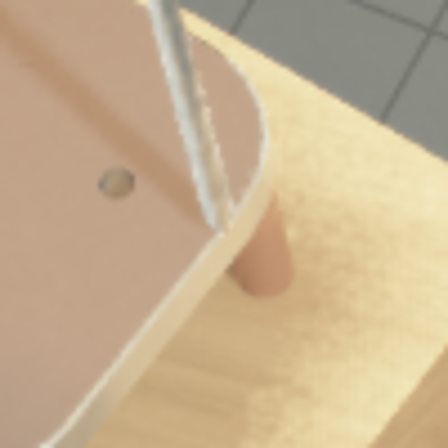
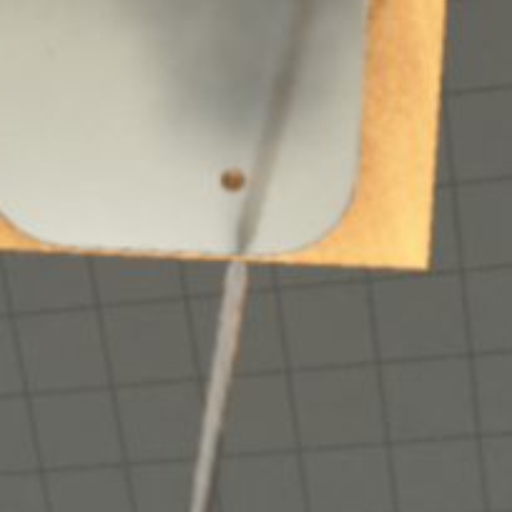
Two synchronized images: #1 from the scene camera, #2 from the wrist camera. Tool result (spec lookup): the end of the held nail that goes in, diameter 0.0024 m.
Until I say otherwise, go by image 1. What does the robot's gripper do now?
Move the held nail 7.4 mm to the left and 7.0 mm further from the camera. Then guide it straight in.
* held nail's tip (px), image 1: (224, 232)
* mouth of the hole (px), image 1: (117, 183)
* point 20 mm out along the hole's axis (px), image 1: (85, 66)
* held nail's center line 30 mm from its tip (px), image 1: (180, 66)
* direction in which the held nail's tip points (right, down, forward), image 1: [-0.01, 0.41, 0.91]
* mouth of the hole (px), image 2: (232, 180)
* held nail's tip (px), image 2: (239, 258)
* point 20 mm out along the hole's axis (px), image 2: (225, 243)
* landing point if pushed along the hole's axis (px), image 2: (239, 258)
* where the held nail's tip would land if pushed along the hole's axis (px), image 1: (224, 233)
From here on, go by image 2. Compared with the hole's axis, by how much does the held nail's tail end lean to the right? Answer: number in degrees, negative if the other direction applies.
-1
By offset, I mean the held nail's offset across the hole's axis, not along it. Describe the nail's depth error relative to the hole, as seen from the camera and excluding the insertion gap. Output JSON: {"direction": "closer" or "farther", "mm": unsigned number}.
{"direction": "farther", "mm": 10.0}
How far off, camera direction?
10.0 mm too far from the camera.
